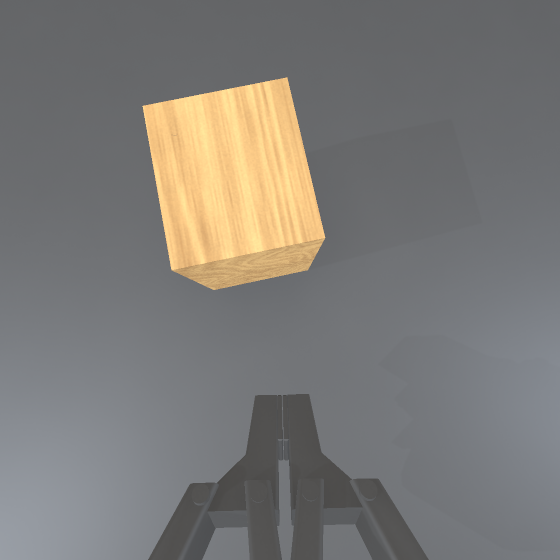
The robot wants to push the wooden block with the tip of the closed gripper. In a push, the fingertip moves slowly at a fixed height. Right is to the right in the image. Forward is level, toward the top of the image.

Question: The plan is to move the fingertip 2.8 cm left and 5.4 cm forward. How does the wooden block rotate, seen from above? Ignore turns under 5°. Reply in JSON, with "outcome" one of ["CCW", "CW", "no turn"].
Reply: {"outcome": "CW"}

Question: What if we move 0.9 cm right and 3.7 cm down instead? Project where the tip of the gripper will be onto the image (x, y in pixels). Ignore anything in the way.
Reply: [301, 385]
